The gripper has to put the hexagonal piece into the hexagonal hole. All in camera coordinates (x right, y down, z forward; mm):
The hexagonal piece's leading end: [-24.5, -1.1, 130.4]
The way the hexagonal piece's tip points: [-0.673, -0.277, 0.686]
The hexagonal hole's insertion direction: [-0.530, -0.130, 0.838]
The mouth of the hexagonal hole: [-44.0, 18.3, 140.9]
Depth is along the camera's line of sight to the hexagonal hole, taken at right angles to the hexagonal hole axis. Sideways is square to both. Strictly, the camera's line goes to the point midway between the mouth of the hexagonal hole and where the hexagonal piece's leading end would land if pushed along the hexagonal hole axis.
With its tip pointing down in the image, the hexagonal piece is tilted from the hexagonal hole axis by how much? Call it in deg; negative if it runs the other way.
-2

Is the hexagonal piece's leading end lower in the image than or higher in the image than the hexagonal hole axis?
higher

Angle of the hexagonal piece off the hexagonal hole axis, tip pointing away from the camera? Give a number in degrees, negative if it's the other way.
-15
